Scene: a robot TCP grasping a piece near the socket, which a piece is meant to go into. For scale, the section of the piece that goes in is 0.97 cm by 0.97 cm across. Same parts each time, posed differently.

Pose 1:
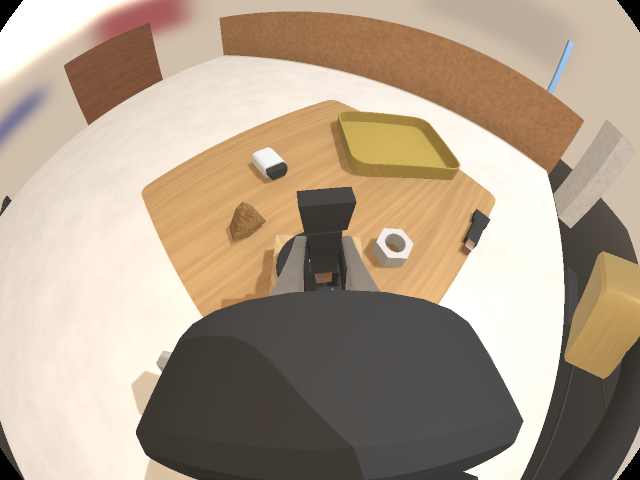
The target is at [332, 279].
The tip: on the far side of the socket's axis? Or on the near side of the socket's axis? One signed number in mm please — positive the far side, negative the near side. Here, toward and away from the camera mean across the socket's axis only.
-2.1
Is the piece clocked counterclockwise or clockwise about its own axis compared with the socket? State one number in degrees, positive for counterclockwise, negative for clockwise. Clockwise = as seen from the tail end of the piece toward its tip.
8
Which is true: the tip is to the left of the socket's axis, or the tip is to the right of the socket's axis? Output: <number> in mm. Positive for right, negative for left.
-6.5
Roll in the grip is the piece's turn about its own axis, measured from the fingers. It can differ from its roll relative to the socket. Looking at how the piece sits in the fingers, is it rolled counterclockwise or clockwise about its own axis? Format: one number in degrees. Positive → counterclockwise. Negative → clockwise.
8
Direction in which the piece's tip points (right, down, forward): [-0.01, 0.58, 0.81]
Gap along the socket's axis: 6.9 mm

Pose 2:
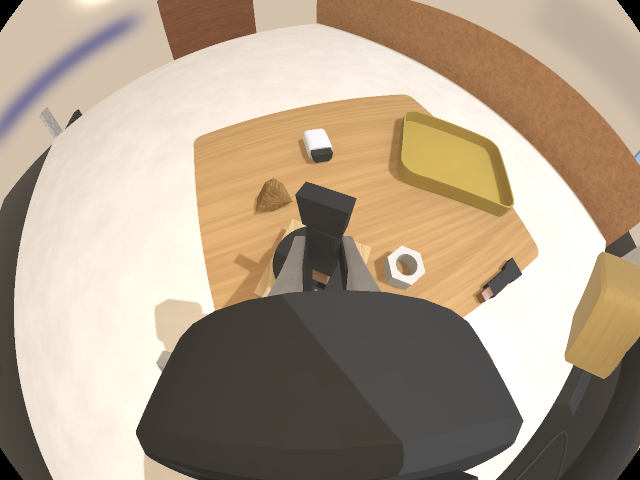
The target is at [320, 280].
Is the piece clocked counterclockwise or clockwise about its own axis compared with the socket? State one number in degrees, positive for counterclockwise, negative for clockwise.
-4
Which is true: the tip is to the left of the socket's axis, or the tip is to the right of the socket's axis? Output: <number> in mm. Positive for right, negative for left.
1.4
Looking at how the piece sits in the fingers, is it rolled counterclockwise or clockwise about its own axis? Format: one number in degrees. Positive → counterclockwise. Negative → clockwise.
-26
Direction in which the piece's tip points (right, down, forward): [-0.01, 0.58, 0.81]
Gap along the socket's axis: 9.6 mm

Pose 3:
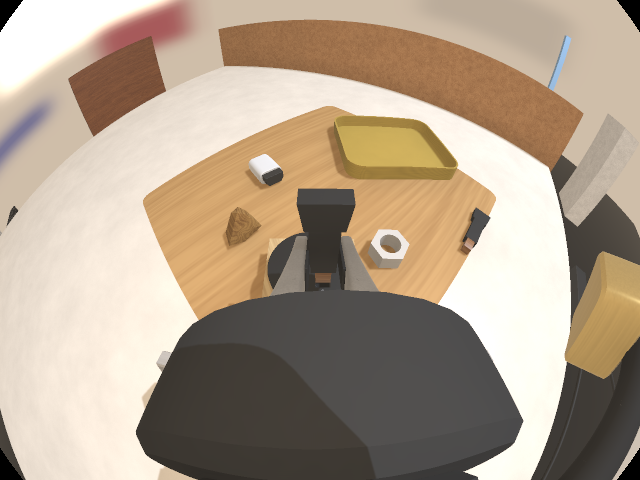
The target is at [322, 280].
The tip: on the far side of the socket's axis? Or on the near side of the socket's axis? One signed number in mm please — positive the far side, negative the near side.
0.0
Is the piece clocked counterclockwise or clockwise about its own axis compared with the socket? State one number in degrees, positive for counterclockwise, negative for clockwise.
0
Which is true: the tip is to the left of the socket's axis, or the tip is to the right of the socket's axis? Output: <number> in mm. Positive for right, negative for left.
0.0
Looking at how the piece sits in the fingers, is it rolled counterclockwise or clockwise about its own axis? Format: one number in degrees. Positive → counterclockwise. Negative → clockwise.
0
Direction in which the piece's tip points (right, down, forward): [-0.01, 0.58, 0.81]
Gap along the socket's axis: 6.5 mm

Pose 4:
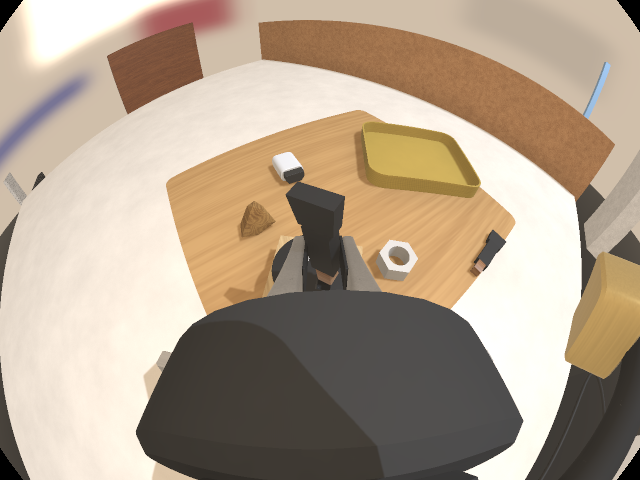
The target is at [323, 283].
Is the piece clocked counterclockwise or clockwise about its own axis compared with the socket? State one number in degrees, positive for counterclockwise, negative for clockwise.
-22
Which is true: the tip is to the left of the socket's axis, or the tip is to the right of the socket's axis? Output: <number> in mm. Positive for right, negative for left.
3.0
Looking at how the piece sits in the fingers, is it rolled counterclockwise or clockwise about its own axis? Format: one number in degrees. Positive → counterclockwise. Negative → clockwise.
-31
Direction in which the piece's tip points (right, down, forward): [0.11, 0.59, 0.80]
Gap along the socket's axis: 10.3 mm

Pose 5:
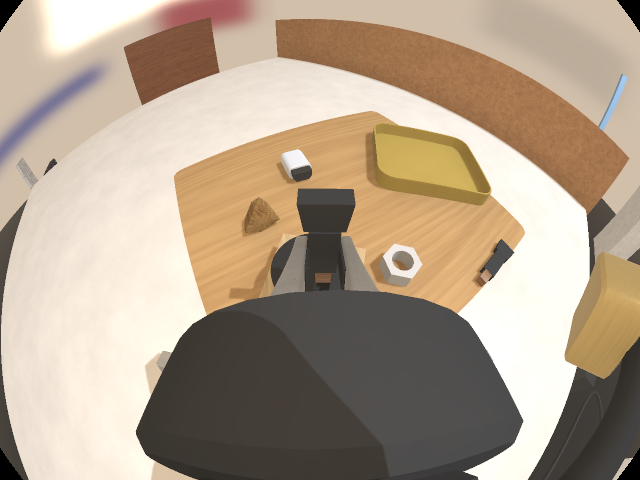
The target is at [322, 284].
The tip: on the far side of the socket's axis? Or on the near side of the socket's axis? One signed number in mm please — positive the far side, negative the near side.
2.7
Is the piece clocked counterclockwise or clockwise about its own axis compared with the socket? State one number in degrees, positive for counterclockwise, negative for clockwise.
13
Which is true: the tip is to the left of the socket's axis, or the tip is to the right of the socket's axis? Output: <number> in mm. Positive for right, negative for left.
0.1
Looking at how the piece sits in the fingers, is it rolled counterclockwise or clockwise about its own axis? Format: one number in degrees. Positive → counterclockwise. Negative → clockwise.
0
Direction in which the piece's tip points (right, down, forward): [-0.01, 0.58, 0.81]
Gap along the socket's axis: 6.8 mm

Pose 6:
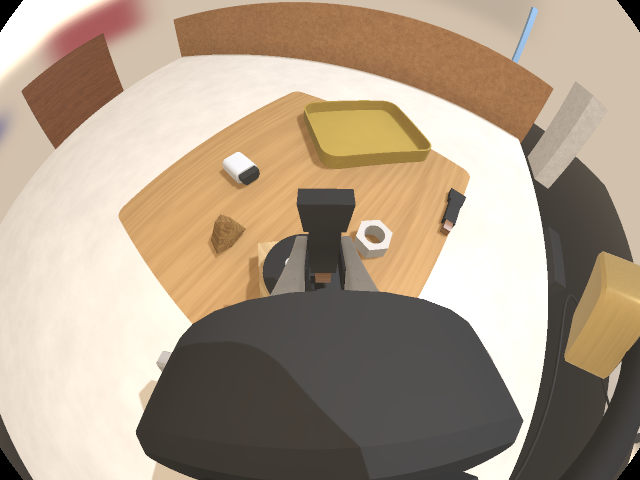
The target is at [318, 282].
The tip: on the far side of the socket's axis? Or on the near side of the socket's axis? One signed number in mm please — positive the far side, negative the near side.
-0.8
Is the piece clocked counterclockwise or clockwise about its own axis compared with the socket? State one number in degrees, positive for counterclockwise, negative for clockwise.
-9
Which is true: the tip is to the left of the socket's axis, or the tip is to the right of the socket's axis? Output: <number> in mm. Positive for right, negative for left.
2.6
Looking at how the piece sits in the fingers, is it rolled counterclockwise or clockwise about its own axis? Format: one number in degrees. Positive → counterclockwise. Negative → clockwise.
0
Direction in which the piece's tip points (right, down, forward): [-0.01, 0.58, 0.81]
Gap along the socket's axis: 14.8 mm

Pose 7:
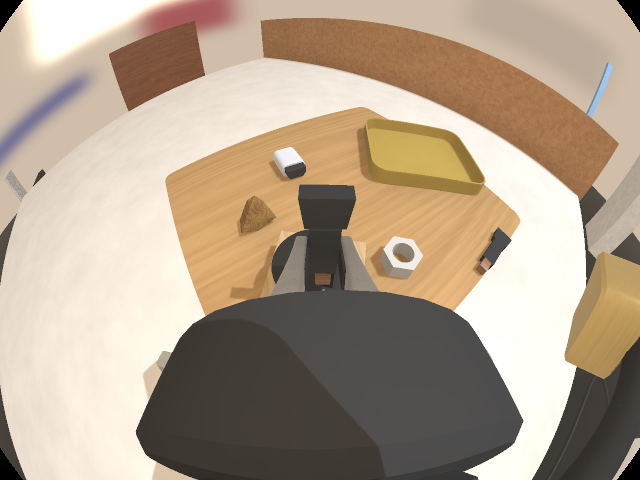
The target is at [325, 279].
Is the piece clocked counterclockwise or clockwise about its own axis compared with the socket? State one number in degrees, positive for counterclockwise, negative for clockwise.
9
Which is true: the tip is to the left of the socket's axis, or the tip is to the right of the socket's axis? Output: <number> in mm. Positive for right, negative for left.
-2.2
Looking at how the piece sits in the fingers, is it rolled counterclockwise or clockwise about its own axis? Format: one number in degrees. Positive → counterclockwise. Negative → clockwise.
0
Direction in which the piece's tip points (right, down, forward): [-0.02, 0.63, 0.78]
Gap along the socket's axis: 2.3 mm

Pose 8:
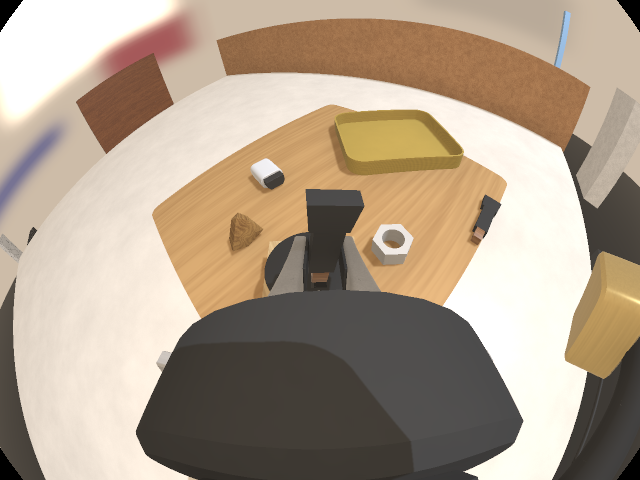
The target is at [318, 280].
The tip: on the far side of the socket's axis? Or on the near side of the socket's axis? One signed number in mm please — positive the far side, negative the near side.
1.7
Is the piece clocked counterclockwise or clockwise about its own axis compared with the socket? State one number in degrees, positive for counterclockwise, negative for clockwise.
5
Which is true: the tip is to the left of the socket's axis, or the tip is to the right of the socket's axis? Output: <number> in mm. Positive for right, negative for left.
0.5
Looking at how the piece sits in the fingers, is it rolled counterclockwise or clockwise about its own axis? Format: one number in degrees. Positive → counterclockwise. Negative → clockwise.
5
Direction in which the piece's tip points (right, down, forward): [-0.10, 0.57, 0.81]
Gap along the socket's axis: 3.5 mm
